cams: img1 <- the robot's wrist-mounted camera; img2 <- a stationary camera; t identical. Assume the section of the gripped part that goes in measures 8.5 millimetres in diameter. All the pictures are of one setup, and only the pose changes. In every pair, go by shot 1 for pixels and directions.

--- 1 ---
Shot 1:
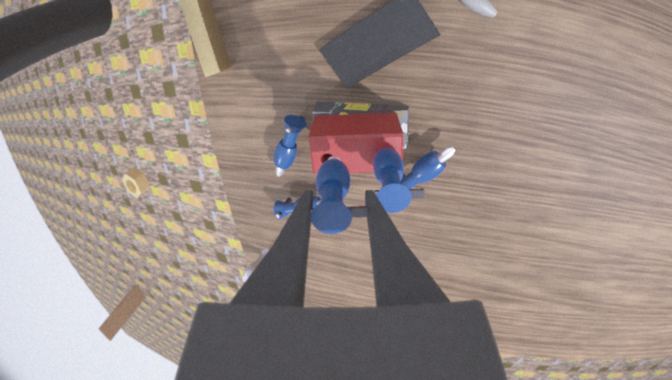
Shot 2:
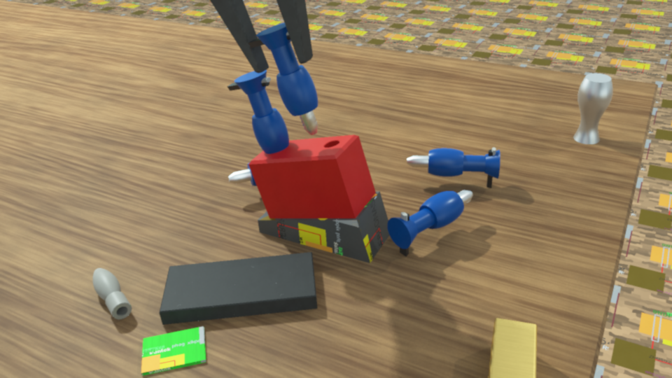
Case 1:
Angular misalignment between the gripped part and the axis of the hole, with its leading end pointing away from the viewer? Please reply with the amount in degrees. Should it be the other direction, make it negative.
2

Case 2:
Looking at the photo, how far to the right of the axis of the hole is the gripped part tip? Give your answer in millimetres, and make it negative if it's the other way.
4

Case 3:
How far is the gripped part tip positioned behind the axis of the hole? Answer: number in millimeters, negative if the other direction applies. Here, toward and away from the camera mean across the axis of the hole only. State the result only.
-7

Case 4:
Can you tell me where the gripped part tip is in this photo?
(334, 158)

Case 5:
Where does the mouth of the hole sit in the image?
(327, 159)

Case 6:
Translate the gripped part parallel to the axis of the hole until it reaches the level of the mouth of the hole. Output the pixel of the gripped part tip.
(335, 151)

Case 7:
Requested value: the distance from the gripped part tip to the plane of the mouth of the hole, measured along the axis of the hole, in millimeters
10 mm

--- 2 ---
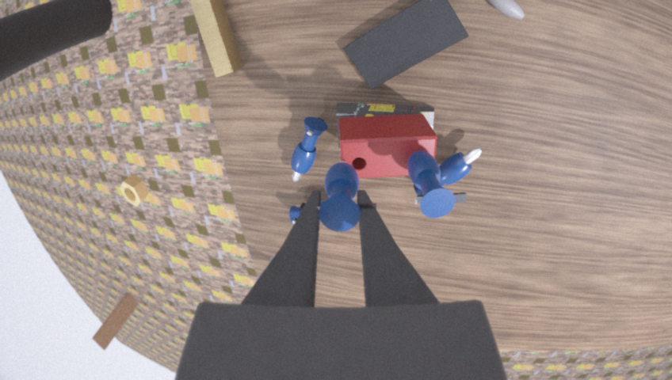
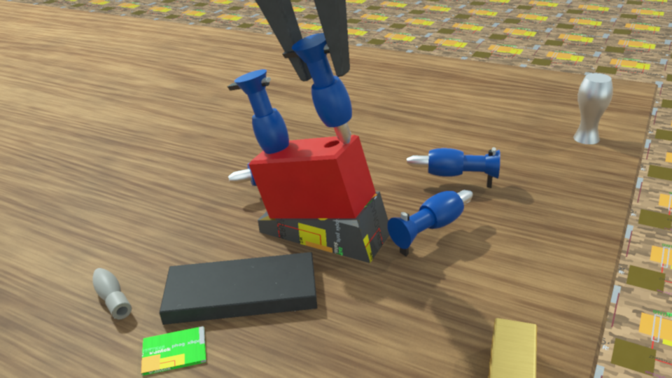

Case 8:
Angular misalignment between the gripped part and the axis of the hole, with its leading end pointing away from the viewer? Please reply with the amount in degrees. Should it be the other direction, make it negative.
7

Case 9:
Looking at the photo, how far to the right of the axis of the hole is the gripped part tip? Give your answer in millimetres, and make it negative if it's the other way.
-11

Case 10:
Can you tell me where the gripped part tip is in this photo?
(342, 164)

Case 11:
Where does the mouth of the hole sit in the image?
(359, 164)

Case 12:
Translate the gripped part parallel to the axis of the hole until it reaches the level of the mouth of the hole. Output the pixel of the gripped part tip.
(342, 164)

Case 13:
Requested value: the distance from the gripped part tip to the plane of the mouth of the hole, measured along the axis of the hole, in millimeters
0 mm

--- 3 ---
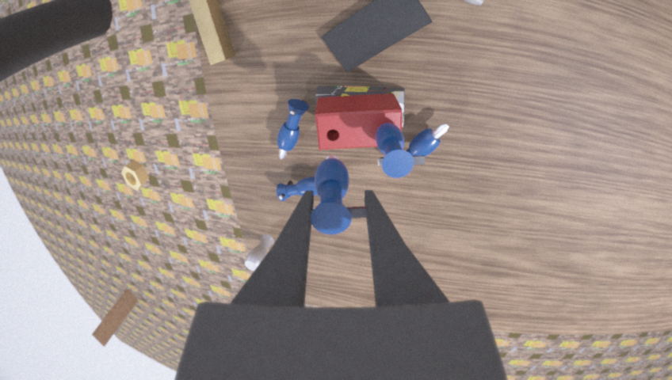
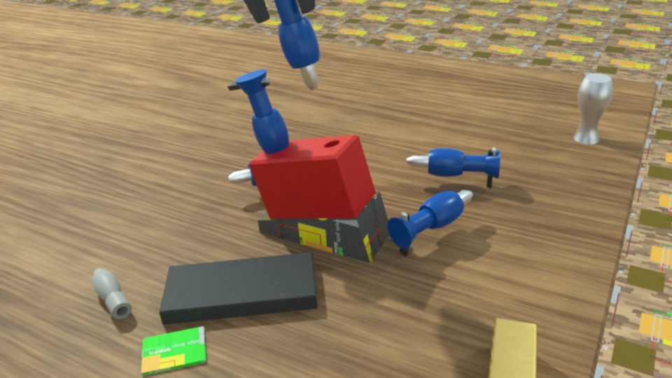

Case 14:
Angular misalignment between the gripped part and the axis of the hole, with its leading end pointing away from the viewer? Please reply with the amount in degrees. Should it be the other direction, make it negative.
0

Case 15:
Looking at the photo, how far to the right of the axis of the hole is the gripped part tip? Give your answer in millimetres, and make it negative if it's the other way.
0

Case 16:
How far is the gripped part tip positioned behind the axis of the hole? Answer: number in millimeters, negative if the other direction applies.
0

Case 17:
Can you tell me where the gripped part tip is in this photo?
(332, 157)

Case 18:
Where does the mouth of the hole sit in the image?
(332, 135)

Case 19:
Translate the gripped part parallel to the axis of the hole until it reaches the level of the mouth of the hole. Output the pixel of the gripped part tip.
(332, 135)

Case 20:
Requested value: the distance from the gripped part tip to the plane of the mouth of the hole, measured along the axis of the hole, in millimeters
35 mm

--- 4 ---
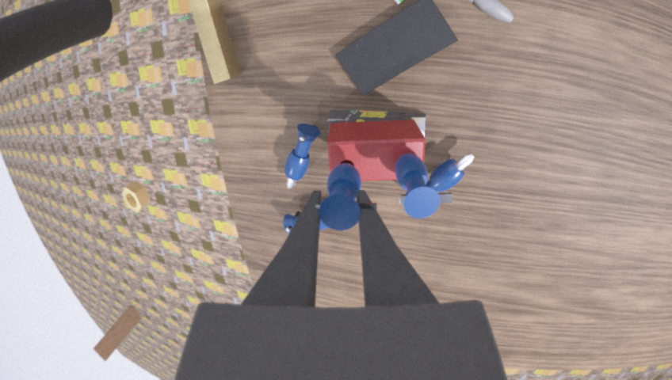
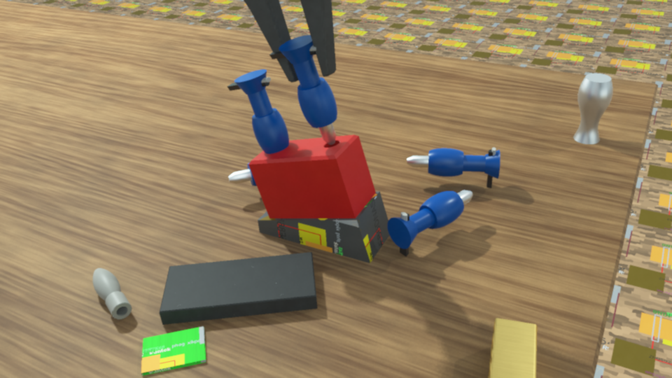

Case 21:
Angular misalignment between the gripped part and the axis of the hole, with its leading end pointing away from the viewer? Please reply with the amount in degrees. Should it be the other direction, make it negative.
6

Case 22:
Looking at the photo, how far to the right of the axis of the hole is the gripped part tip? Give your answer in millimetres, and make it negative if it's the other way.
0

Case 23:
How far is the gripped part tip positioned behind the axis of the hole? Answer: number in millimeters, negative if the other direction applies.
0

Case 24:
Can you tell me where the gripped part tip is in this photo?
(346, 167)

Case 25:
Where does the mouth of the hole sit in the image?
(346, 166)

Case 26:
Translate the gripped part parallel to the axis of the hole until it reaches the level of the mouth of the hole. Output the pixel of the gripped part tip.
(346, 166)

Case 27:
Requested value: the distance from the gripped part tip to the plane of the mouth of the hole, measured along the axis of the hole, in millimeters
0 mm

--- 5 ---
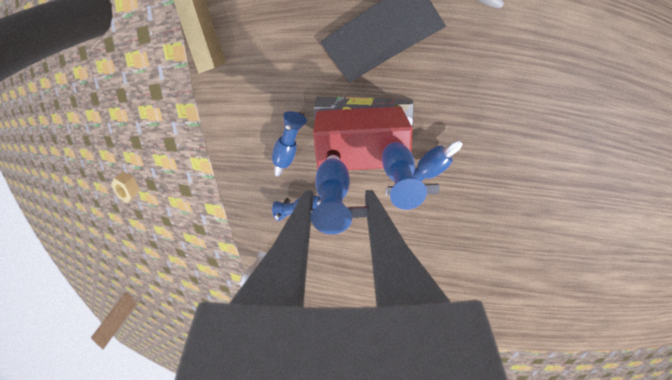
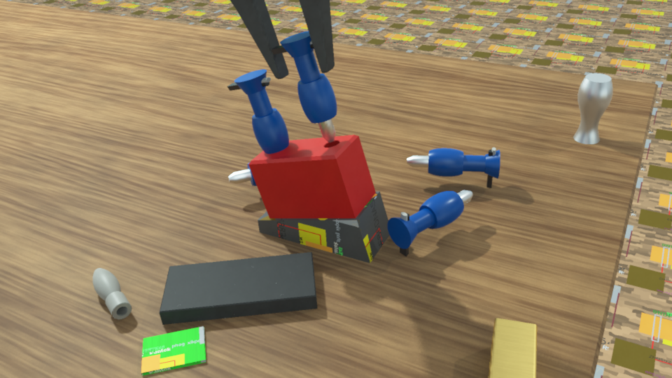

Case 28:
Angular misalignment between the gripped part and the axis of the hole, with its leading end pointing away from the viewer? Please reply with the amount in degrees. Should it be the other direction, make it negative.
0

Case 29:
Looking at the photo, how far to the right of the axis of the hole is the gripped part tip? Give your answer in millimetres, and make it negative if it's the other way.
0

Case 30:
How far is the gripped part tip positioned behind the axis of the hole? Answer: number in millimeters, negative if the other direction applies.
0

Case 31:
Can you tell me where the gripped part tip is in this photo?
(333, 157)

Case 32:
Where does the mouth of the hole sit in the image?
(333, 156)

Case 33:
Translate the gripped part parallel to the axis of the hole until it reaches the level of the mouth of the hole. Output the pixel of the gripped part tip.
(333, 156)

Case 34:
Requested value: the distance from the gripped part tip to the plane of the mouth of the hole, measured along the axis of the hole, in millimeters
2 mm

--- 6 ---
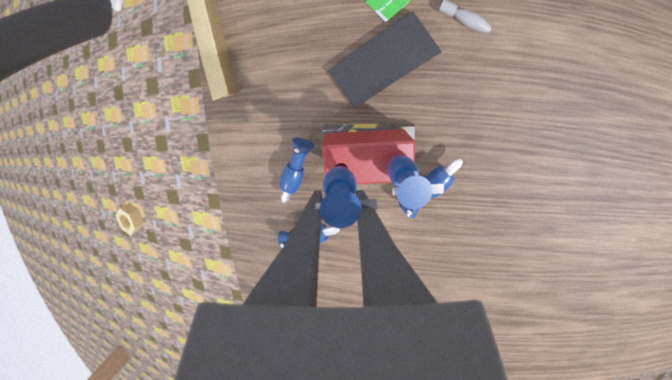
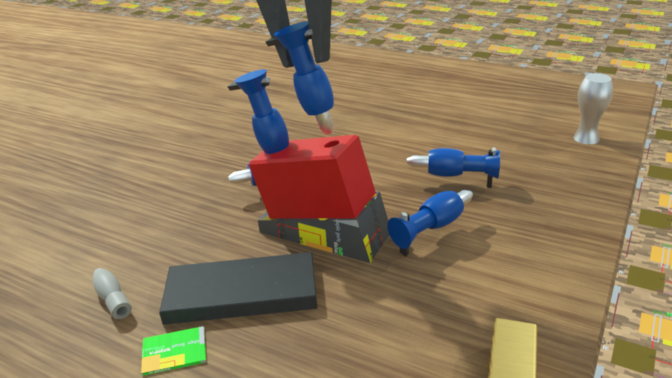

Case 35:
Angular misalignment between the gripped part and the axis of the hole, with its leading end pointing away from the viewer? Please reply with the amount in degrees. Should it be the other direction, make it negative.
2

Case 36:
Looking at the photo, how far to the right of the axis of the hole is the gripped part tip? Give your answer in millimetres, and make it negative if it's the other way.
-1

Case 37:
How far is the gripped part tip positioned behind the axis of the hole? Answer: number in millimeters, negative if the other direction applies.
-1

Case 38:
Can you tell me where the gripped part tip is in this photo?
(339, 171)

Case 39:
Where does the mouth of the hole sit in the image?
(341, 169)

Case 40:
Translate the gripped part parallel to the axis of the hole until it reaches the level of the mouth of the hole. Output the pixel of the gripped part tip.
(339, 168)

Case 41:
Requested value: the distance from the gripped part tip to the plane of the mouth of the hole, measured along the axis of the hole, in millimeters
8 mm
